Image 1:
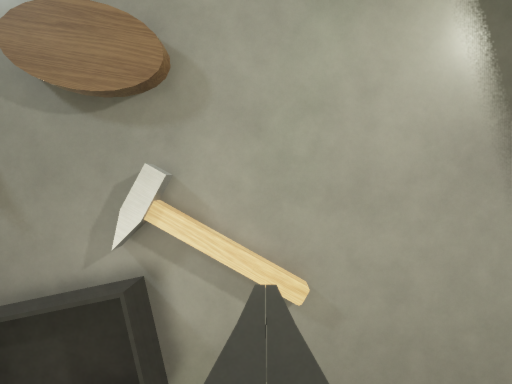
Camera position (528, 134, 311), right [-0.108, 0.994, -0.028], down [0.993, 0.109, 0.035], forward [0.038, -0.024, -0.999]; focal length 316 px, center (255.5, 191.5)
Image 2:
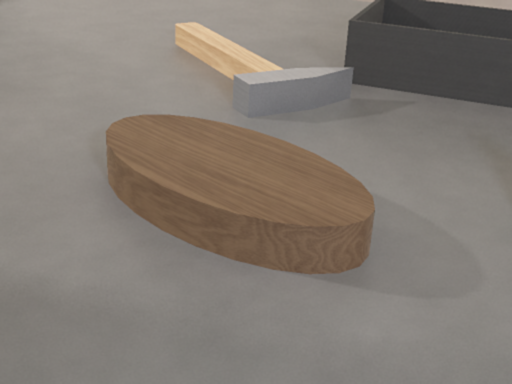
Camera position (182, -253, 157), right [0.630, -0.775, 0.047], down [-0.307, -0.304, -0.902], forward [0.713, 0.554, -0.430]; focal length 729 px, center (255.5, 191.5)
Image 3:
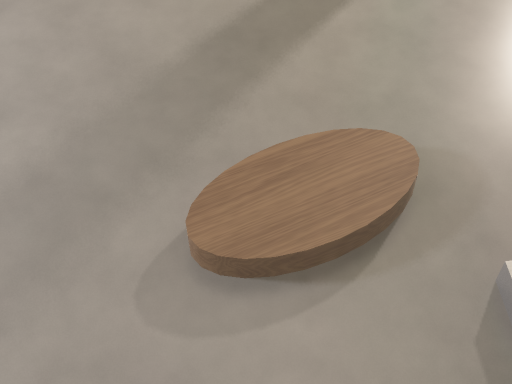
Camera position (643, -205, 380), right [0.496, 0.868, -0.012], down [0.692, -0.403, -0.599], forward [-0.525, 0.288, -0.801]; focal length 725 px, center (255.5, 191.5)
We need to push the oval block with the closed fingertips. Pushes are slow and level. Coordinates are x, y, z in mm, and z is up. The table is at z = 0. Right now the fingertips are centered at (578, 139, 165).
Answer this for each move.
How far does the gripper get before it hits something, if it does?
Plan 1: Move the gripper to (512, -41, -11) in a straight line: About 246 mm
